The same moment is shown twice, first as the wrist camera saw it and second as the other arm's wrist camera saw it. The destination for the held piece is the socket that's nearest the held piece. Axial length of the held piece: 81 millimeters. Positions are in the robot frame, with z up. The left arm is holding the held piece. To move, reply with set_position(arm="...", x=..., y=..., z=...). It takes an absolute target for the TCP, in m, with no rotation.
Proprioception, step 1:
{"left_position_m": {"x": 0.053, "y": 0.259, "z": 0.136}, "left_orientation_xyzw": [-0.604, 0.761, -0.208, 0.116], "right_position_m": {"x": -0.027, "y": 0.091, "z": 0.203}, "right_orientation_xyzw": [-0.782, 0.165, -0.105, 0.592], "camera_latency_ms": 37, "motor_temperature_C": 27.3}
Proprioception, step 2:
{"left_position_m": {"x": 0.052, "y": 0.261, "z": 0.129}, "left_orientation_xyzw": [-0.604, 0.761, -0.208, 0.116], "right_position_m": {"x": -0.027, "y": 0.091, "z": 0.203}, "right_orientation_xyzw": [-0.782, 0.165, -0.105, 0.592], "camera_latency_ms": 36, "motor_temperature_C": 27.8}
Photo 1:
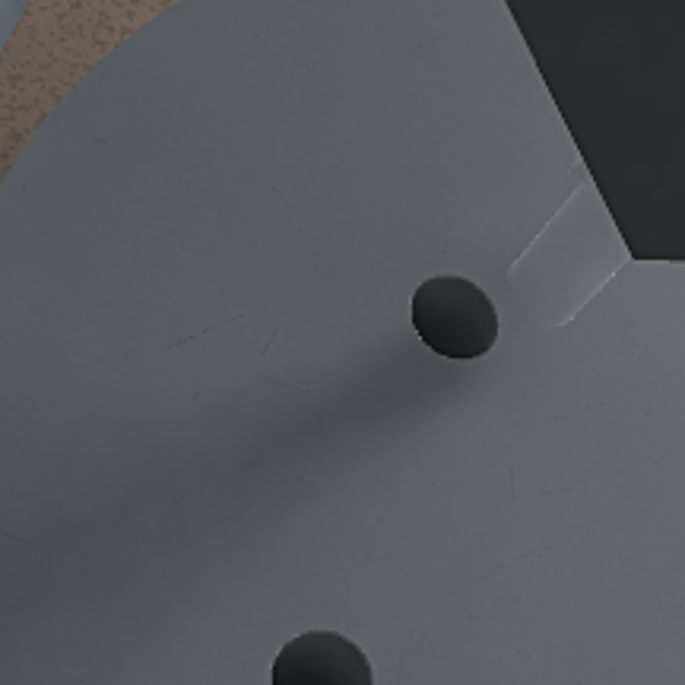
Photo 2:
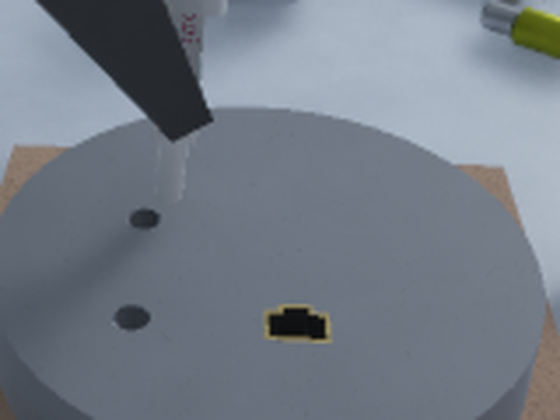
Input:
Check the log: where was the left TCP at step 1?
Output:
{"x": 0.053, "y": 0.259, "z": 0.136}

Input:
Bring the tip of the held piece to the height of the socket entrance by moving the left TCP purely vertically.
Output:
set_position(arm="left", x=0.052, y=0.261, z=0.124)
